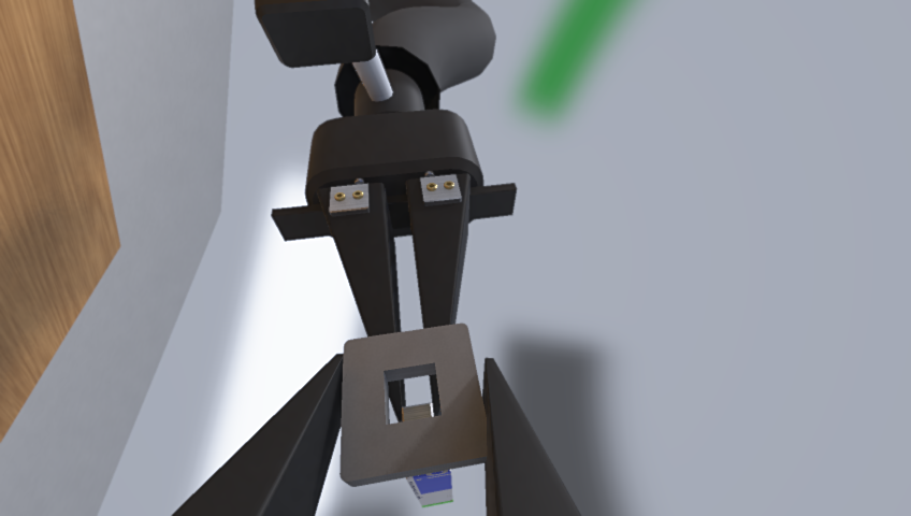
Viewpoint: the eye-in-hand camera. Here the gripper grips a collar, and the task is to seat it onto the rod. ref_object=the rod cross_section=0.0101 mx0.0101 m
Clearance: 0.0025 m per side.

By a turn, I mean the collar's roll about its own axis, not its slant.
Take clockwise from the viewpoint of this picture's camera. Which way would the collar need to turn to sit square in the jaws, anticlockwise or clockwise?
clockwise

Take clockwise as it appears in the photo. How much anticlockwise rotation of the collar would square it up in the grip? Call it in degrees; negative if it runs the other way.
-11.0

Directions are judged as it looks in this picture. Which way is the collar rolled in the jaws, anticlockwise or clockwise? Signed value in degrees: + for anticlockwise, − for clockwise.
+11.0
